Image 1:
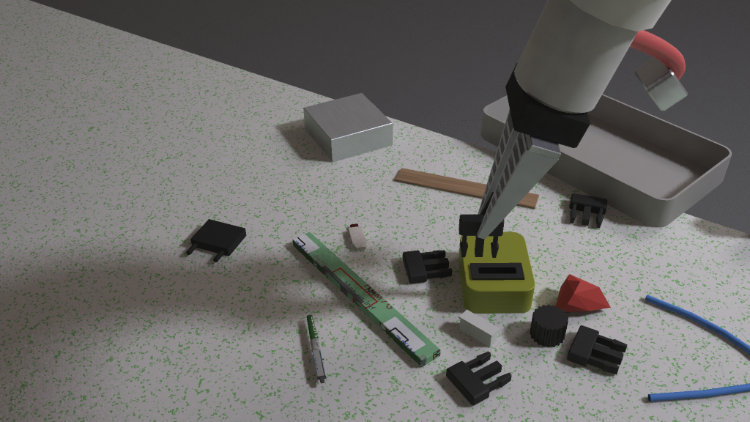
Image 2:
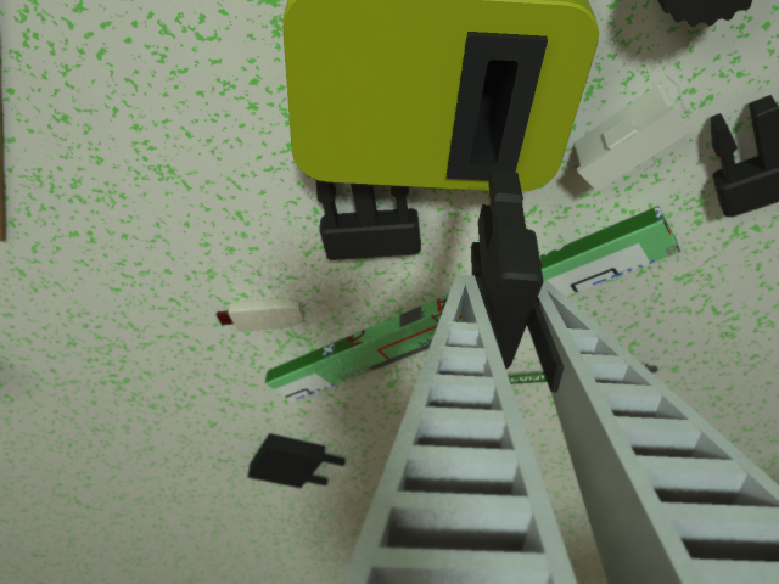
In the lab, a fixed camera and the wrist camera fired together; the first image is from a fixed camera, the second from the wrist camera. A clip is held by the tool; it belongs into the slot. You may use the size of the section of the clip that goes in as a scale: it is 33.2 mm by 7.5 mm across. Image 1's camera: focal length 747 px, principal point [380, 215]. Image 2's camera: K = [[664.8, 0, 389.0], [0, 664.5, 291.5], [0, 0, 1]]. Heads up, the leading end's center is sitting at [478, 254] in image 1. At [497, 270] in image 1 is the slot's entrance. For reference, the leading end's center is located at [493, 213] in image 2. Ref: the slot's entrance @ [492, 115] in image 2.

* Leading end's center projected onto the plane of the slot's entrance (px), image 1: [476, 271]
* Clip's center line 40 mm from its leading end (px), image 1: [481, 218]
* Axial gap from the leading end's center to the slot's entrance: 19.9 mm
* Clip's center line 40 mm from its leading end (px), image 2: [504, 325]
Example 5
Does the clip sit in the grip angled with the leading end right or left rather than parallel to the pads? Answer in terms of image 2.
Right
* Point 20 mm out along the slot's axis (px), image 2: [499, 160]
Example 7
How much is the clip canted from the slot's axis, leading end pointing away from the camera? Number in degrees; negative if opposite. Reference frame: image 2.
0
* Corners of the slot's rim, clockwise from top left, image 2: [488, 59], [519, 61], [496, 164], [469, 163]
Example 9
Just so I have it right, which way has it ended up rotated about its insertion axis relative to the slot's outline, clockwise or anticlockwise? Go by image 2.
Clockwise
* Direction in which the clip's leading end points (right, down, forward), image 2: [0.03, -0.75, 0.66]
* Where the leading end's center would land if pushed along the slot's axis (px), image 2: [487, 168]
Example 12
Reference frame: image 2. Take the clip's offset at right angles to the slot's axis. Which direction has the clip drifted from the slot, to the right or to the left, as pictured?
It has drifted to the left.
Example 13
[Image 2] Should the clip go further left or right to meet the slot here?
right
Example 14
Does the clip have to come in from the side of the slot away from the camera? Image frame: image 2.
Yes
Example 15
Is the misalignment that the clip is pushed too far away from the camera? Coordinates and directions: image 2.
Yes
